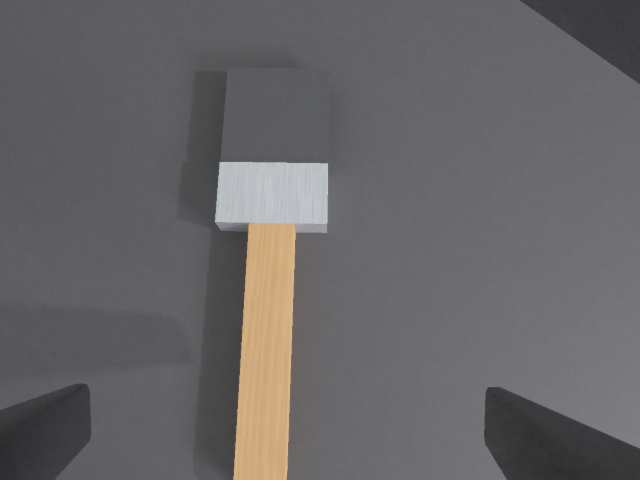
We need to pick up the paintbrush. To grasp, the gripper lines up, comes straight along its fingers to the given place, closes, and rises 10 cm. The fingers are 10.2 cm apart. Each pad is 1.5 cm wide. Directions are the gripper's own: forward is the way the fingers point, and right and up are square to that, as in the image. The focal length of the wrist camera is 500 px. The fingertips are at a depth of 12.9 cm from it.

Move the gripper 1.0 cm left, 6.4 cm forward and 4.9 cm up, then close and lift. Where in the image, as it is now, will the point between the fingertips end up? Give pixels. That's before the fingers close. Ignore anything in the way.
(272, 214)

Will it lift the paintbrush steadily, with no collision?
No.

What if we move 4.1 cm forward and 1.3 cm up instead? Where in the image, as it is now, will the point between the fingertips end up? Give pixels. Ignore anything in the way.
(296, 323)

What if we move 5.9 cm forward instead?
(299, 345)

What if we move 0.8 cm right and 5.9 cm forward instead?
(319, 345)
